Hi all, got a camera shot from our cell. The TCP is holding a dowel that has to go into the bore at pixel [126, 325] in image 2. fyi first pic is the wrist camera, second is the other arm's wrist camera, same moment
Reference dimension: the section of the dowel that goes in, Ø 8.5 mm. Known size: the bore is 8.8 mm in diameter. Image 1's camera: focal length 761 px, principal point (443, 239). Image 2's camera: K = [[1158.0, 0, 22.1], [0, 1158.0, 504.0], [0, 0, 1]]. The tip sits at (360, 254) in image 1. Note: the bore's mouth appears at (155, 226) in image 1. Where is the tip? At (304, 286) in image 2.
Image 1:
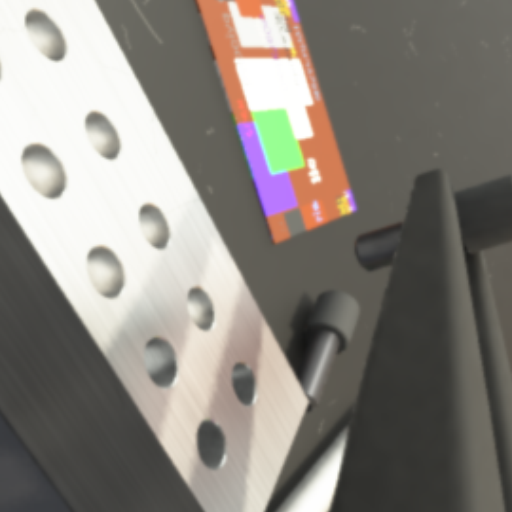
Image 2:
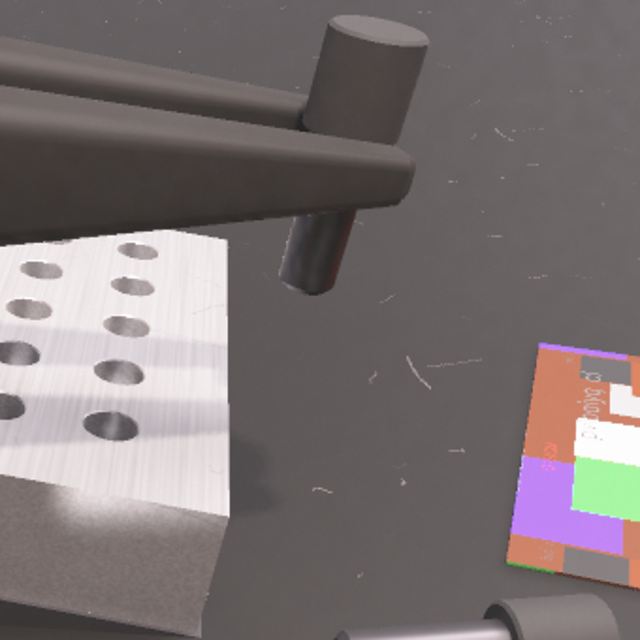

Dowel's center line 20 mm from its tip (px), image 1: (445, 228)
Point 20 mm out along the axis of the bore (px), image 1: (250, 193)
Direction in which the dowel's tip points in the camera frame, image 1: [-0.93, 0.28, 0.22]
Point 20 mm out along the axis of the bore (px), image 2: (146, 223)
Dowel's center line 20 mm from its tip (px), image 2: (341, 158)
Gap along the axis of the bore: 24.8 mm
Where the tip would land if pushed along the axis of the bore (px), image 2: (264, 423)
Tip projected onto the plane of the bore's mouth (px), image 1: (261, 285)

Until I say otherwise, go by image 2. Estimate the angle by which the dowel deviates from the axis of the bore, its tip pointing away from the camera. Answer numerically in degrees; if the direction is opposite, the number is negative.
0

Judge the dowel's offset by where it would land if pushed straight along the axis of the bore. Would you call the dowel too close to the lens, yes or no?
Yes

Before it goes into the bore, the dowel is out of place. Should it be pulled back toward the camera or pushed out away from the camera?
Pushed out

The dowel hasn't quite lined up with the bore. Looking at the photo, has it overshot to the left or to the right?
It has overshot to the right.

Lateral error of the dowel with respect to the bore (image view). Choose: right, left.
Right
